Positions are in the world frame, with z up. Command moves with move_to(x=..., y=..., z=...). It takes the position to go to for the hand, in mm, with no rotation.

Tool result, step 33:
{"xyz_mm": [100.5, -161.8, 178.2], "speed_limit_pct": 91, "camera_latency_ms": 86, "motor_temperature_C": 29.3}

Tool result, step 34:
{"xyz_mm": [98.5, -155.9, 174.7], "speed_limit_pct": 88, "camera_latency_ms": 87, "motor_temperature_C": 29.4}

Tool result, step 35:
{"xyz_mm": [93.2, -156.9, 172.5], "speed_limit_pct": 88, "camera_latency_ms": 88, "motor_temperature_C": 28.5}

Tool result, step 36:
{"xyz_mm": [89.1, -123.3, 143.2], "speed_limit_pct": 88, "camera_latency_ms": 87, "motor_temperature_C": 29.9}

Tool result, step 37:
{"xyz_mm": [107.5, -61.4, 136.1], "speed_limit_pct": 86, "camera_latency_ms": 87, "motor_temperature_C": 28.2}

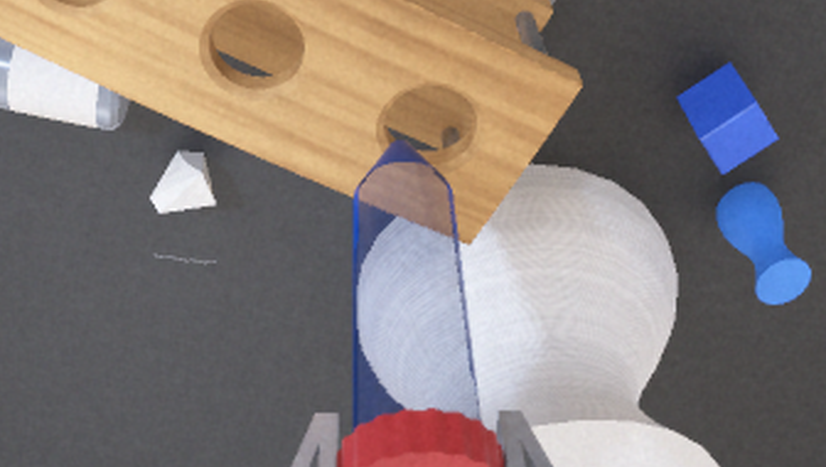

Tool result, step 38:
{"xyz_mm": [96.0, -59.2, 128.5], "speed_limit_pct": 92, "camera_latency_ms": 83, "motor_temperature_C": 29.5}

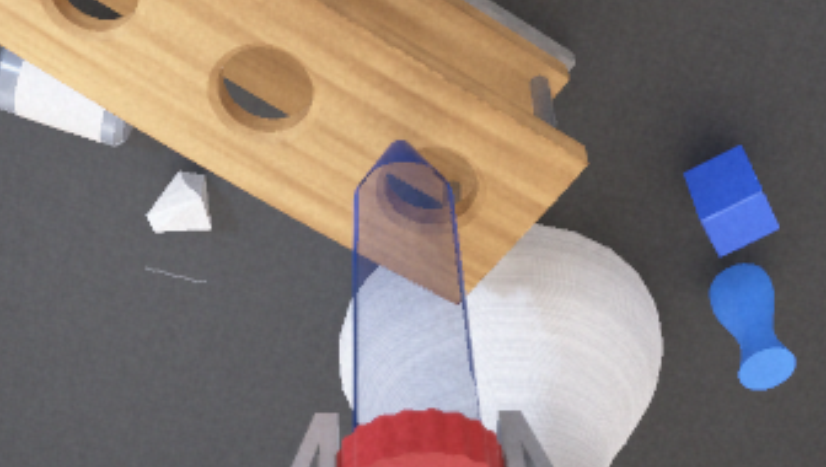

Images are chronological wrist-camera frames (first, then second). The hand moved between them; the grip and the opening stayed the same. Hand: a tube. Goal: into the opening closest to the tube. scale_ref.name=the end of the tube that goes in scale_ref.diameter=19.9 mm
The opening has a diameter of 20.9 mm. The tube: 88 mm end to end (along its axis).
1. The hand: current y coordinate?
-59.2 mm
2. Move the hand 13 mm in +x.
move_to(x=109.0, y=-59.2, z=128.5)
